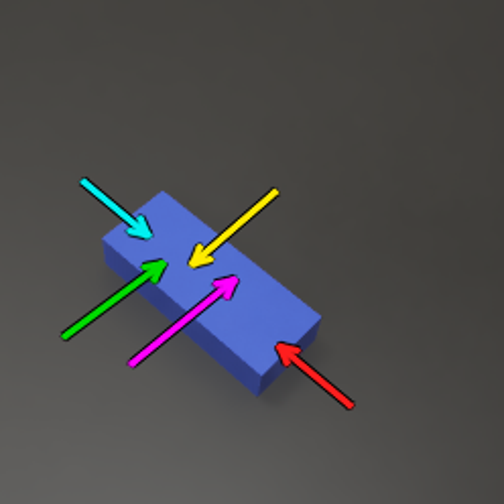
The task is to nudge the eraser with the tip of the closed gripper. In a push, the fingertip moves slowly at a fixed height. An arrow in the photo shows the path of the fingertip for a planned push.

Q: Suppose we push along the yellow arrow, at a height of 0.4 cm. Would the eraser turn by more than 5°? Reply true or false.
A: true
